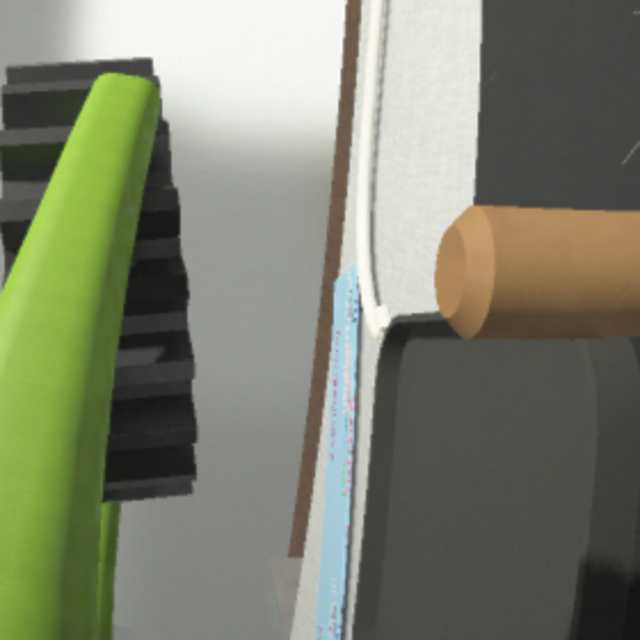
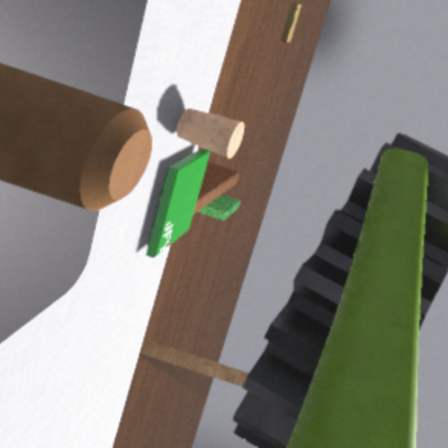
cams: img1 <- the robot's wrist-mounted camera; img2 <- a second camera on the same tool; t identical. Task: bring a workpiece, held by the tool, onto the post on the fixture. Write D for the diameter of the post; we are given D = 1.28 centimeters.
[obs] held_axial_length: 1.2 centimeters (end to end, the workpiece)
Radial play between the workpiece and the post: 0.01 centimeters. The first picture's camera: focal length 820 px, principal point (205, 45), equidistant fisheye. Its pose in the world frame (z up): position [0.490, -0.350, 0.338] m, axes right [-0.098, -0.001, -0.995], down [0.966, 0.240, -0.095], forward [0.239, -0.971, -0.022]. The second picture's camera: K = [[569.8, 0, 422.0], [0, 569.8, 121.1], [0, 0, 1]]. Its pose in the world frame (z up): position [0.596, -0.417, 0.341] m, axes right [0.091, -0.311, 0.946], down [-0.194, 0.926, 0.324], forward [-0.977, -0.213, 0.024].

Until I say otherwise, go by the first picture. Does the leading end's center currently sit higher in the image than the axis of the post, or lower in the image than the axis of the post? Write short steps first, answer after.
Leading end at (163, 275), post at (449, 271)
Gap along the axis ≈ 26.5 mm
Pushed straight on, it lands at (463, 293)
Its miss has a component of 21.6 px toward the bottom of the picture
Scale that way ≈ 10.83 px/mm
Offset = 21.6 / 10.83 = 2.0 mm
Answer: lower

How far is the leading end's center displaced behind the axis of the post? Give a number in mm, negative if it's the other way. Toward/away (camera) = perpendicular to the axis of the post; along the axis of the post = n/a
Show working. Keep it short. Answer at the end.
The first picture: leading end at (163, 275), post at (449, 271)
The second picture: leading end at (331, 273), post at (132, 164)
Let g be the gap along the axis, d the offset away from the first picture's camera, and s the offset downward in the first picture
s ≈ 2.0 mm
In the first picture it looks 23.6 mm out along the axis: 0.94 g + 0.33 d = 23.6
In the second picture it looks 4.6 mm across the axis (down is positive): -0.86 d + 0.5 s = 4.6
Solving: g = 26.6 mm, d = -4.2 mm
Answer: -4.2

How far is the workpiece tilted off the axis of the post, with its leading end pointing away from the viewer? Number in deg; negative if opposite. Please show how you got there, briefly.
If it were straight, the workpiece would be seen about 90° from end-on
It's seen about 85° from end-on
Its rear end leans 90 - 85 = 5° toward the viewer, so its leading end points away from the viewer
Answer: +5

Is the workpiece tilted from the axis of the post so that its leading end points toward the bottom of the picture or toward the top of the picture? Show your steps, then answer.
Leading end at (163, 275)
10 mm back along its center line: (46, 284)
If it were straight, that would be at (47, 263)
The difference has a component of 21.1 px toward the bottom of the picture
At about 11.65 px/mm, that's 21.1 / 11.65 = 1.8 mm
Its rear end leans asin(1.8 / 10) = 10° that way, so its leading end points toward the top of the picture
Answer: up
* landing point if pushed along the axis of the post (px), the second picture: (116, 201)

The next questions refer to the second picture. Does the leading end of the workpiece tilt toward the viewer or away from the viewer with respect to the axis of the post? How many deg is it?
away, 6 degrees

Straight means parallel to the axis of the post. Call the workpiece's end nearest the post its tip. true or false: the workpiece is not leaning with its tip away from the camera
false
